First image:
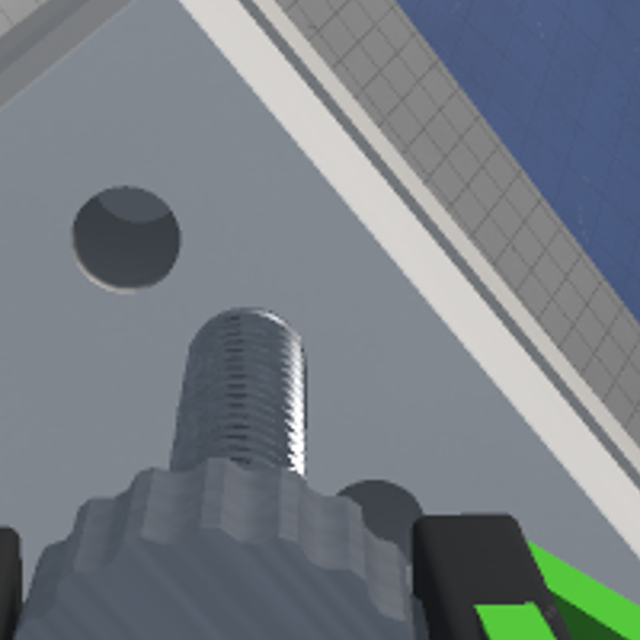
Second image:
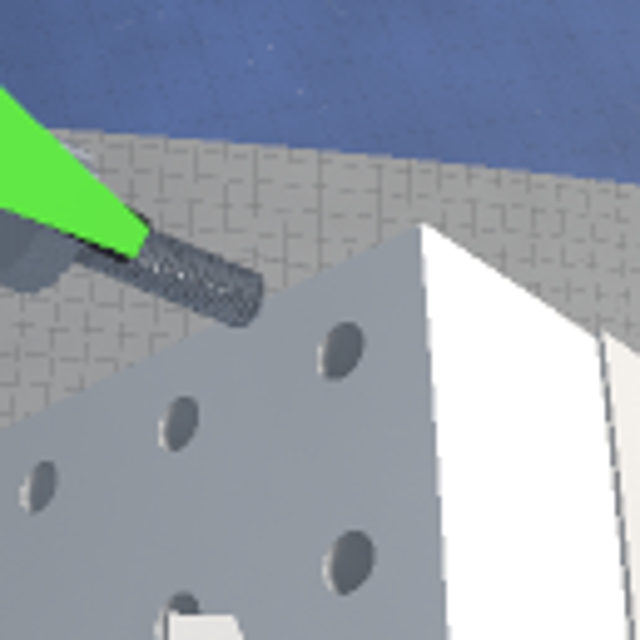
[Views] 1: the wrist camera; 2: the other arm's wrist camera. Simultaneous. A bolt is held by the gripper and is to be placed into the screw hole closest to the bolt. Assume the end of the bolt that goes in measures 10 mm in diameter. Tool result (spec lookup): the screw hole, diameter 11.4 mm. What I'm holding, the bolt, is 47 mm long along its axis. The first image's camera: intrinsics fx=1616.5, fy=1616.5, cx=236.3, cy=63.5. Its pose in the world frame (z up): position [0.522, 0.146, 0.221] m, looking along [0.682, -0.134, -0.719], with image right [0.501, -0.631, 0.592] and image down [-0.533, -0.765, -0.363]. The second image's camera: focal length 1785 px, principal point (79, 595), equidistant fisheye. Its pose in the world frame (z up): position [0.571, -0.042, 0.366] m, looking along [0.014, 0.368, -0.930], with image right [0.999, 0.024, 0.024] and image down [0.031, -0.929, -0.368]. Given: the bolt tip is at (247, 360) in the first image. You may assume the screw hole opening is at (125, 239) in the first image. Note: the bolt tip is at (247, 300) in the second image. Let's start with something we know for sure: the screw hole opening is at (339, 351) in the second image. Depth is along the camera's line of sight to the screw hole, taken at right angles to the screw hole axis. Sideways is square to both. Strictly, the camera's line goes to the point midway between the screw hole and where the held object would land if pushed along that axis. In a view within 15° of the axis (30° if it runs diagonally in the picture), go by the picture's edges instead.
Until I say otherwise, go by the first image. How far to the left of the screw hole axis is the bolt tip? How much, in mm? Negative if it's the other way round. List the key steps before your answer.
Tip at (247, 360), screw hole at (125, 239)
Gap along the axis ≈ 34.4 mm
Pushed straight in, it lands at (242, 245)
Its miss has a component of 116.8 px to the right
Scale that way ≈ 9.68 px/mm
Offset = 116.8 / 9.68 = 12.1 mm
=> -12.1

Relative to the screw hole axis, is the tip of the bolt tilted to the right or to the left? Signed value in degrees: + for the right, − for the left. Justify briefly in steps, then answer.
Tip at (247, 360)
30 mm back along its center line: (231, 555)
If it were straight, that would be at (254, 522)
The difference has a component of 19.4 px to the left
At about 15.55 px/mm, that's 19.4 / 15.55 = 1.2 mm
Its tail end leans asin(1.2 / 30) = 2° that way, so its tip points to the right
=> 2

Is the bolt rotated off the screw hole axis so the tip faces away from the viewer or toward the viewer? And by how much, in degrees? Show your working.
If it were straight, the bolt would be seen about 20° from end-on
It's seen about 24° from end-on
Its tail end leans 24 - 20 = 4° away from the viewer, so its tip points toward the viewer
=> 4 degrees toward
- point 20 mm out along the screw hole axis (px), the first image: (112, 299)
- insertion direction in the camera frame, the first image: [-0.01, -0.17, 0.99]
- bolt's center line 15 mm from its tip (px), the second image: (176, 271)
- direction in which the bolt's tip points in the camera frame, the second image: [0.80, 0.21, 0.57]
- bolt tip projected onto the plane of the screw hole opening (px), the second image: (380, 373)

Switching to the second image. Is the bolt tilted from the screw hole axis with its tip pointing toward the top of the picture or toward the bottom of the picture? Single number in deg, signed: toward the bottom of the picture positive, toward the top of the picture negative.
-4

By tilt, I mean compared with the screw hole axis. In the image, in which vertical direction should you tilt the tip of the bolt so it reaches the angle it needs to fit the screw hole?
Down
